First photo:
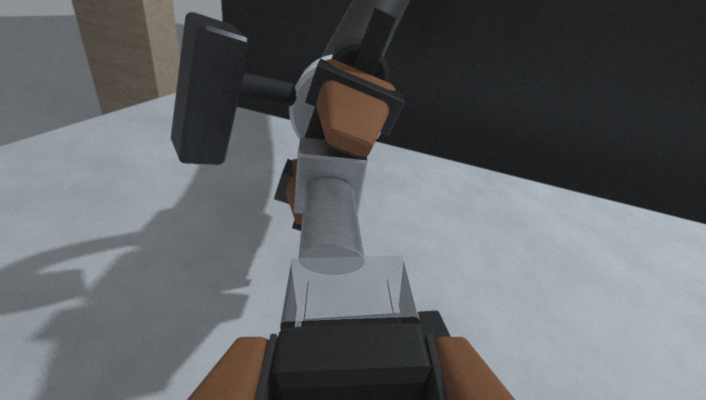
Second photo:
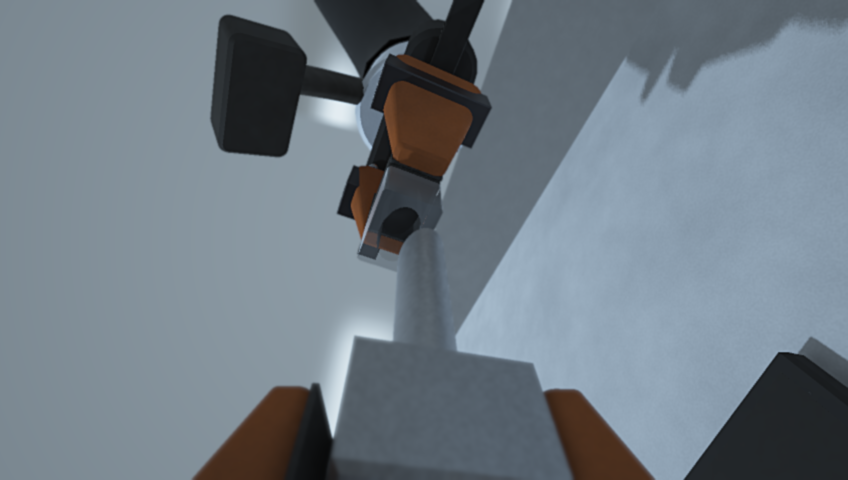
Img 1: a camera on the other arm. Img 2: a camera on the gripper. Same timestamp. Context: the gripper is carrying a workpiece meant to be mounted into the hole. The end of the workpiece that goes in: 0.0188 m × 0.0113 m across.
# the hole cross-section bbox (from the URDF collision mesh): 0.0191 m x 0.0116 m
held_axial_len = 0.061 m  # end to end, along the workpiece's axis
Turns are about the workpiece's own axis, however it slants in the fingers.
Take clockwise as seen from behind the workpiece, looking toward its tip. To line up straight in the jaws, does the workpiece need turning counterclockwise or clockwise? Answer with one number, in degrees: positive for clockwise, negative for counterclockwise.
-14
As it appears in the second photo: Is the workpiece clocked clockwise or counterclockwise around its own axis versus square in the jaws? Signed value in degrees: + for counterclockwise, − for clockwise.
-14
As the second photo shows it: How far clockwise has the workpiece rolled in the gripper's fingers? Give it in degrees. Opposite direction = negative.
14
